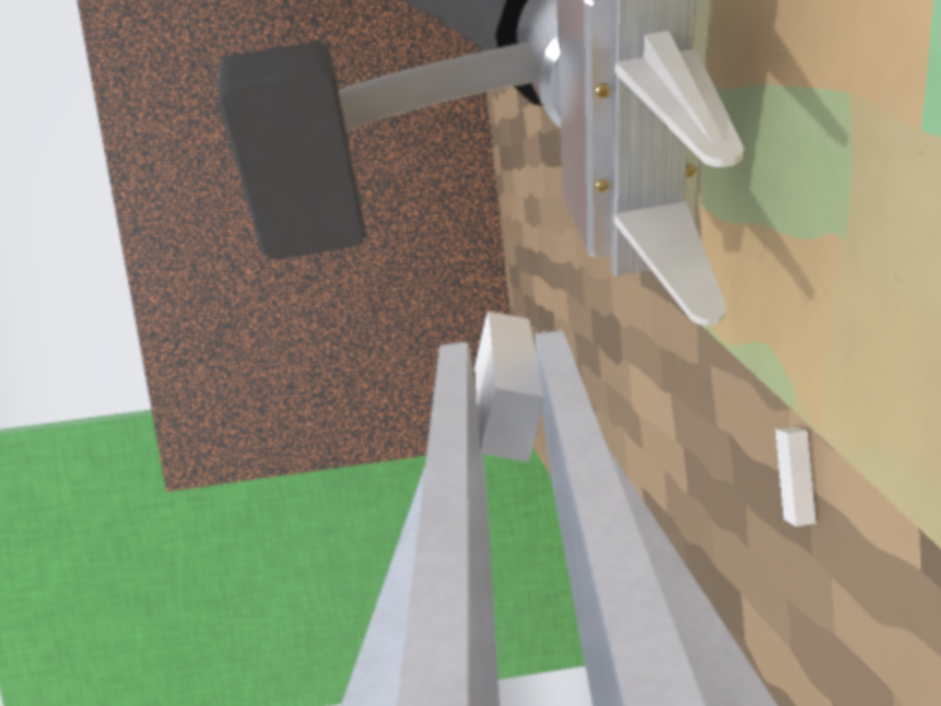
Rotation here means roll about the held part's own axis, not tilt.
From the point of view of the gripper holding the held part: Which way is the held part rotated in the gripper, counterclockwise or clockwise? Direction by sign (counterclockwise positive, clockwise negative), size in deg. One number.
-19.0
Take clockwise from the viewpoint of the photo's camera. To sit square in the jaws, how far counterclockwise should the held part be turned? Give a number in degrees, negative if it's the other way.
19.0
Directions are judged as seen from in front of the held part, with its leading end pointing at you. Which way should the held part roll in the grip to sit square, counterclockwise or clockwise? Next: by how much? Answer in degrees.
clockwise, 19.0°
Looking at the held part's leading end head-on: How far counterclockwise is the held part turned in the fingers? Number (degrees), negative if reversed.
19.0
